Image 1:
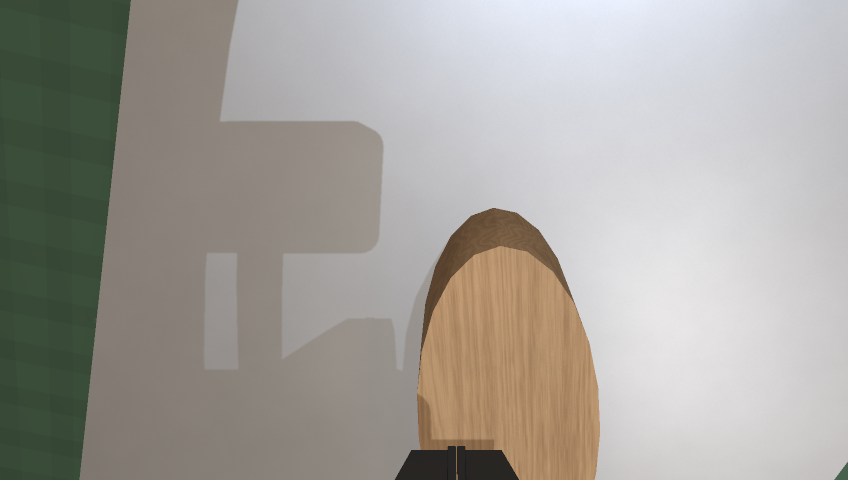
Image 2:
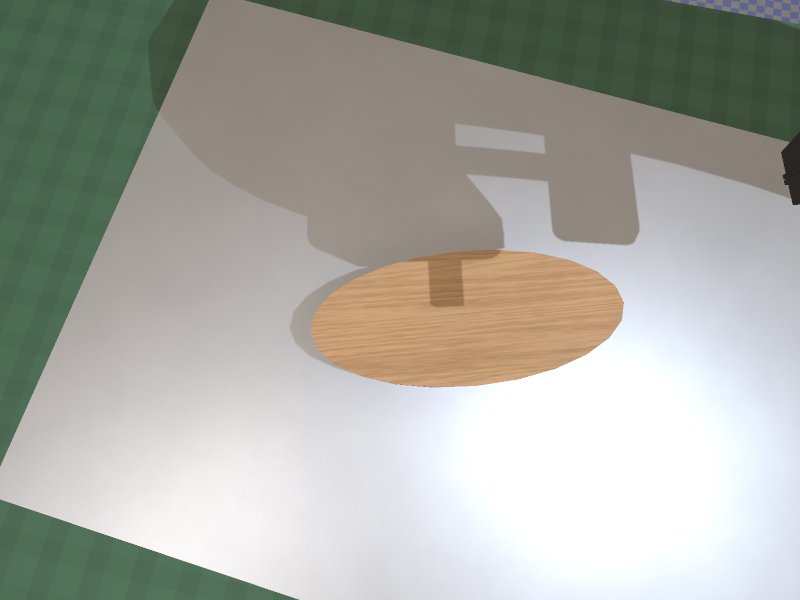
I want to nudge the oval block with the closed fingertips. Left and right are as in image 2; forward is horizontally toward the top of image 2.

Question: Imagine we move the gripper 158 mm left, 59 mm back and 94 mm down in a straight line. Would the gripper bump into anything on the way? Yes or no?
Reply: No
